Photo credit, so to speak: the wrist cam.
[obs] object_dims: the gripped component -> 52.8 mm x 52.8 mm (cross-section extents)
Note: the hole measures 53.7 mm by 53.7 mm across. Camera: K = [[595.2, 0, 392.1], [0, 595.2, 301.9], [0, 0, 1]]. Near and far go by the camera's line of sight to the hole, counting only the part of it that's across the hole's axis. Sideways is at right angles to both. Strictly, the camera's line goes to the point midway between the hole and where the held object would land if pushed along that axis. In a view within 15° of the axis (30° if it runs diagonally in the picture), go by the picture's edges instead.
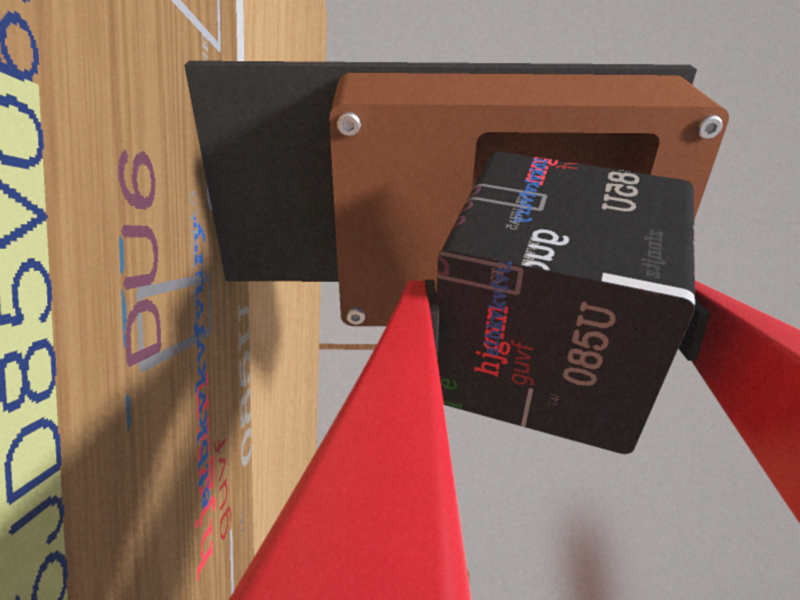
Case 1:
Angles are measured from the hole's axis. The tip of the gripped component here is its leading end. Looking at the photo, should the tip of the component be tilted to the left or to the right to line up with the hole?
To the left.
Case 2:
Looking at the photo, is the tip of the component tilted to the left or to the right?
To the right.
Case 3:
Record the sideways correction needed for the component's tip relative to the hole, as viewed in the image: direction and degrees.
Left, 20°
